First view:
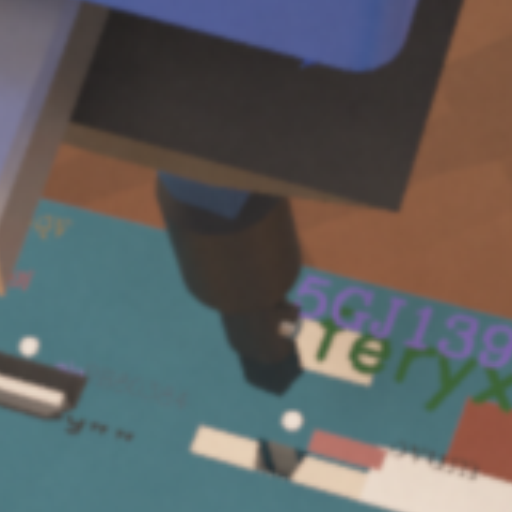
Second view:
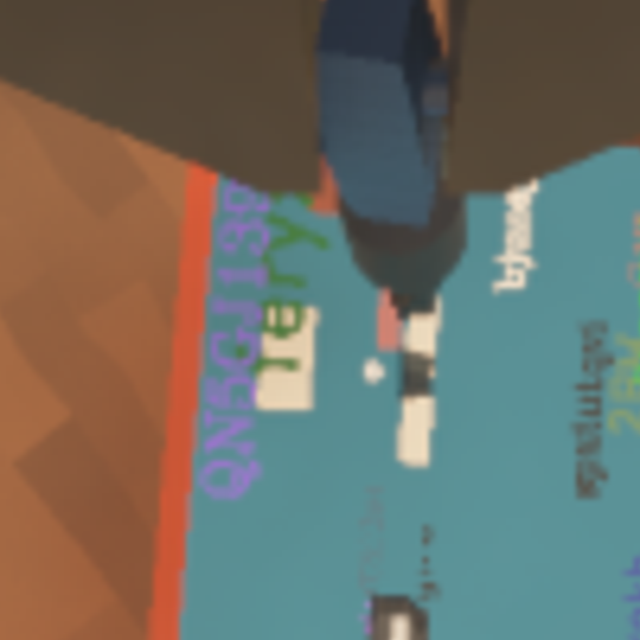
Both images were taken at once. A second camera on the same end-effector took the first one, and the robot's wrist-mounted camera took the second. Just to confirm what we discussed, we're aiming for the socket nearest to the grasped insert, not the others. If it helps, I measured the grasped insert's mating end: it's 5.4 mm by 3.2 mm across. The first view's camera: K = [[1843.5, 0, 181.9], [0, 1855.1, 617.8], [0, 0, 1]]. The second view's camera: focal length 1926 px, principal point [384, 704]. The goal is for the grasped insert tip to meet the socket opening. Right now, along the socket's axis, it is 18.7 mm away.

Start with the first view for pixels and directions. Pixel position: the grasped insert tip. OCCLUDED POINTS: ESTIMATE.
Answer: [273, 383]

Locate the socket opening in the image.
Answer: [277, 459]

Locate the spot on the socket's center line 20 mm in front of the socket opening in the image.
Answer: [253, 373]

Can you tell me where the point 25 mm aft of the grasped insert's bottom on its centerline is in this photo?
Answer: [231, 227]

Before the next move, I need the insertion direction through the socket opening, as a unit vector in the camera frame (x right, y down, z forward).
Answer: [0.16, 0.33, 0.93]

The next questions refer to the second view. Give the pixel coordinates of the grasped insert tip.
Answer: [420, 298]

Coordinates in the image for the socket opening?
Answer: [416, 375]

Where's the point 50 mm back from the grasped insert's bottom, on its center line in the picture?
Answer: [381, 94]

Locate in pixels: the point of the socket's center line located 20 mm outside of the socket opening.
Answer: [420, 313]

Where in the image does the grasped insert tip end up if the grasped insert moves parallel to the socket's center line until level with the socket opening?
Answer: [417, 357]

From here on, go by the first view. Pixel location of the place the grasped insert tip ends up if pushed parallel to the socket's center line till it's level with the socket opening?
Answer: [294, 464]

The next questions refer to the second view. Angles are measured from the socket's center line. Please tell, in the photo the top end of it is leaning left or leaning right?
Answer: left

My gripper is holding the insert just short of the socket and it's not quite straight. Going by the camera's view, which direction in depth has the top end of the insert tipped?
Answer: Toward the camera

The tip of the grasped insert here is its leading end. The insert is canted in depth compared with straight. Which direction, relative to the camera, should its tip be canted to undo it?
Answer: Toward the camera

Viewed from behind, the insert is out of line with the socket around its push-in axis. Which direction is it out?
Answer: Clockwise

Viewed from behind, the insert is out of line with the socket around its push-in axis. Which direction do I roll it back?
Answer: Counterclockwise

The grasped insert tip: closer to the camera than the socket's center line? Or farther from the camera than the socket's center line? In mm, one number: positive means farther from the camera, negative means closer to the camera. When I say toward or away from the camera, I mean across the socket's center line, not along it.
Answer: 2

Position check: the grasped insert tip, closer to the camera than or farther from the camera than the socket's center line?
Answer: farther
